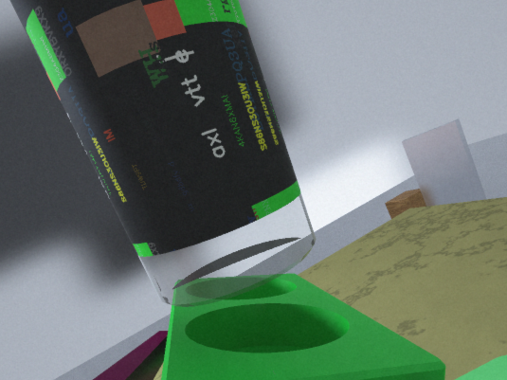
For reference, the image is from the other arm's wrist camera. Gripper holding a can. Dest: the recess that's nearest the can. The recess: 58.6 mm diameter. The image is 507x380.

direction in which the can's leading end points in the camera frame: [0.33, 0.88, 0.33]
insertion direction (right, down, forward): [0.01, 0.98, 0.18]
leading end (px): (239, 268)
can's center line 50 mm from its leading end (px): (179, 121)

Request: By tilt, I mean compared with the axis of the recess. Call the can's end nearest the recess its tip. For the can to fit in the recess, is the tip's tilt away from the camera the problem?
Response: Yes

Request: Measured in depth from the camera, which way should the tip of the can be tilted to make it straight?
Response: Toward the camera
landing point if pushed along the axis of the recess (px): (241, 325)
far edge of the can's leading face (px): (238, 250)

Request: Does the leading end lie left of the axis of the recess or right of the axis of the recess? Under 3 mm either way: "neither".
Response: left

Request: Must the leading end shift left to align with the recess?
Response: no
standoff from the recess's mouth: 20.7 mm
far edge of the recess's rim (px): (264, 303)
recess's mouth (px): (267, 323)

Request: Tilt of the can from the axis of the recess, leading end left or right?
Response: right

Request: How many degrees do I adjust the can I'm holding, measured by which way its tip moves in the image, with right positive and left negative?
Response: -19°
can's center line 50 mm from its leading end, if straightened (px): (234, 115)
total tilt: 21°
